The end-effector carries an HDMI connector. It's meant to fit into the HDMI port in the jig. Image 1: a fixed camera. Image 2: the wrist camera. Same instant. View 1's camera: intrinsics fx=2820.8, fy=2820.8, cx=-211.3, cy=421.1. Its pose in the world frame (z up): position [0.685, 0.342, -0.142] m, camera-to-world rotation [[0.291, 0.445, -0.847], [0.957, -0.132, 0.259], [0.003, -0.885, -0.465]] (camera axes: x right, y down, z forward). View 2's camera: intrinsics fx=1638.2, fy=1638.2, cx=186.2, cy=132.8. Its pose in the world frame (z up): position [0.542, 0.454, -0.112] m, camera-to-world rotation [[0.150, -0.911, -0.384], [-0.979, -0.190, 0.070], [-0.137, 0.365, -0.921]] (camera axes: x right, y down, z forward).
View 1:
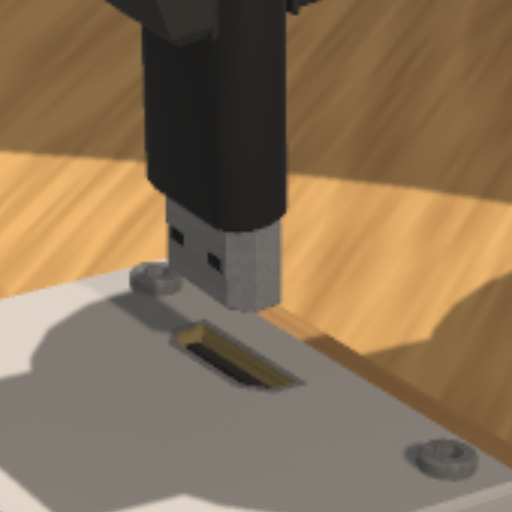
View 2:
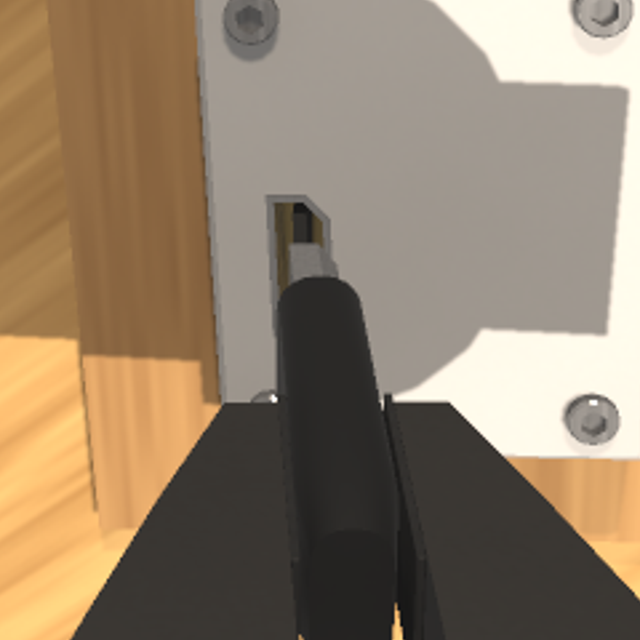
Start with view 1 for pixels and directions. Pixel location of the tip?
(217, 282)

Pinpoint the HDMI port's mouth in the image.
(228, 358)

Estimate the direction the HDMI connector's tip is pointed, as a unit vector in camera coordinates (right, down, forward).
[0.10, 0.84, 0.53]

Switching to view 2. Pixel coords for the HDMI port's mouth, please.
(300, 267)

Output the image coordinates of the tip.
(312, 309)

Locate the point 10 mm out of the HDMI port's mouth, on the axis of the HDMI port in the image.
(293, 314)

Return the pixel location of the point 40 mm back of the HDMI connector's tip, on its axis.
(344, 555)

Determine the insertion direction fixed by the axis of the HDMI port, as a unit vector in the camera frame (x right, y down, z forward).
[0.14, -0.37, 0.92]

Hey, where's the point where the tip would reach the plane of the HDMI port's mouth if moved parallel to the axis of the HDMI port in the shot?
(317, 272)

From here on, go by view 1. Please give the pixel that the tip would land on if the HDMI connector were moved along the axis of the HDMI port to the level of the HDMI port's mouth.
(210, 359)

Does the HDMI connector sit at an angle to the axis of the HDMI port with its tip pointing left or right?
Right

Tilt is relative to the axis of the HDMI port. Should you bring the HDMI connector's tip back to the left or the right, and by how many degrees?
The left, 5°

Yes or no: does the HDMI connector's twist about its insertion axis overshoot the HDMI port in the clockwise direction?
Yes

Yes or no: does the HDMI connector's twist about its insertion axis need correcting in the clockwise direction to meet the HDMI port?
No

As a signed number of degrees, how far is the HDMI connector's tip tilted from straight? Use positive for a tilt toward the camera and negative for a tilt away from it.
-5°

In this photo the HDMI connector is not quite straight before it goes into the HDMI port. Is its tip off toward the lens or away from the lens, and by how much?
Away from the lens, 5°

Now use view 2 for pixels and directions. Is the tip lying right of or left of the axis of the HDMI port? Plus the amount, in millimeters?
Right, 2 mm

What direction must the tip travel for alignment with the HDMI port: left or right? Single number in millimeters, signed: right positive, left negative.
-2
